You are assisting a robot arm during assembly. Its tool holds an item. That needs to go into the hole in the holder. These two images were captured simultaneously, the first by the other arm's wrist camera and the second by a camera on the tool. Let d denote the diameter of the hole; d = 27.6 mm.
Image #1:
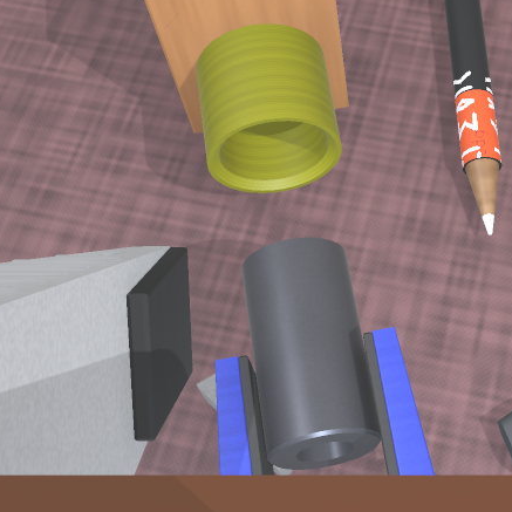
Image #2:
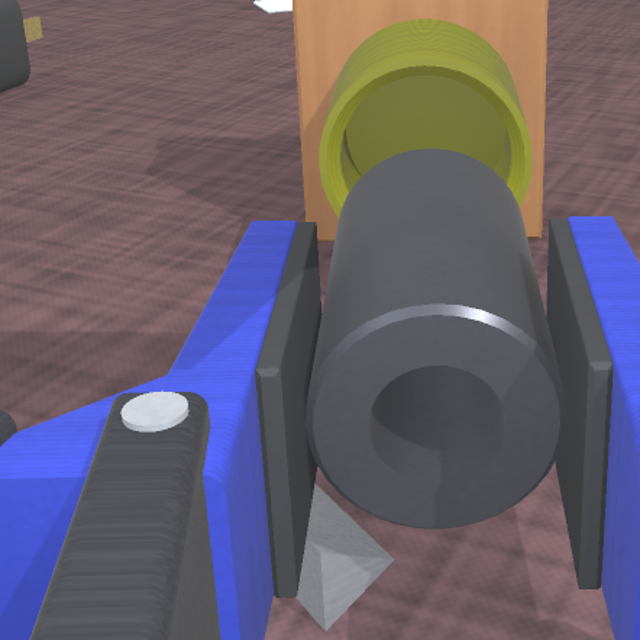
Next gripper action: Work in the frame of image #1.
It's lined up and straight, so guide it straight in.
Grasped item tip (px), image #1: (294, 263)
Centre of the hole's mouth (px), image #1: (275, 157)
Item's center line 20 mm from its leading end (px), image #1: (307, 340)
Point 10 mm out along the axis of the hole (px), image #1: (280, 191)
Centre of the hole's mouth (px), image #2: (426, 162)
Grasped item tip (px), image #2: (430, 237)
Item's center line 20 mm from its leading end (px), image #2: (433, 303)
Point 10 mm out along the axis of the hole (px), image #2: (426, 184)
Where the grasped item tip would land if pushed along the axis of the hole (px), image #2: (429, 163)
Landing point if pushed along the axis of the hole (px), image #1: (277, 157)

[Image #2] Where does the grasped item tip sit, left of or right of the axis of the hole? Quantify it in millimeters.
0.6 mm right
